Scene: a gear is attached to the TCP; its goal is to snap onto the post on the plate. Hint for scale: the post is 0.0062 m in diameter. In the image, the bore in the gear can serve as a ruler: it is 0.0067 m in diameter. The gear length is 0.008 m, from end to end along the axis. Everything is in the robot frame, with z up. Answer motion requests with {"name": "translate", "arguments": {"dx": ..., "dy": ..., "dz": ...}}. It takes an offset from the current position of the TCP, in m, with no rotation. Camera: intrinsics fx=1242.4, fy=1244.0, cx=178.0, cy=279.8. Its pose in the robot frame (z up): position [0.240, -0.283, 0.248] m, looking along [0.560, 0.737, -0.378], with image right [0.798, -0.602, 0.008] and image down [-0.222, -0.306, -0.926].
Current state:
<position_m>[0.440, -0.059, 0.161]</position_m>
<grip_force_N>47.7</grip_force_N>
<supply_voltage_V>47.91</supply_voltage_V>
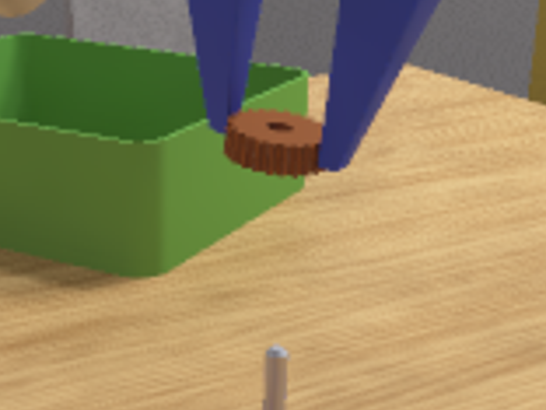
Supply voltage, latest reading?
47.91 V
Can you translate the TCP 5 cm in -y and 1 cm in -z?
{"name": "translate", "arguments": {"dx": 0.000, "dy": -0.050, "dz": -0.010}}
